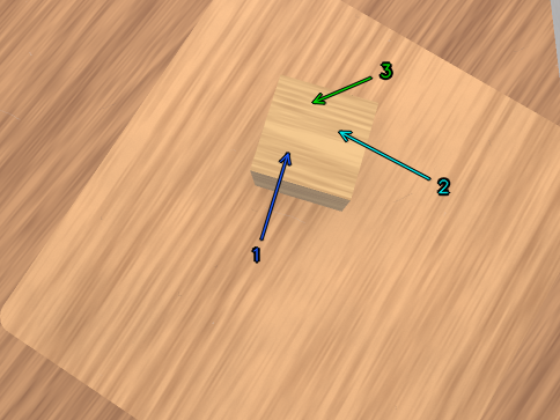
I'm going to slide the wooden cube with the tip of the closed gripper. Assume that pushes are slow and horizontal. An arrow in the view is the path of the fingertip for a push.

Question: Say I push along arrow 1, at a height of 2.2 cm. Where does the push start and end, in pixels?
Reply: From (261, 239) to (287, 154)

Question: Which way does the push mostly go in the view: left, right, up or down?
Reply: up

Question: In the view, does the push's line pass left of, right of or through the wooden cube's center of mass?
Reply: Left of it

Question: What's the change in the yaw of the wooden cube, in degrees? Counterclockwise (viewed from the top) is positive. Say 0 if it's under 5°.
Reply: -32
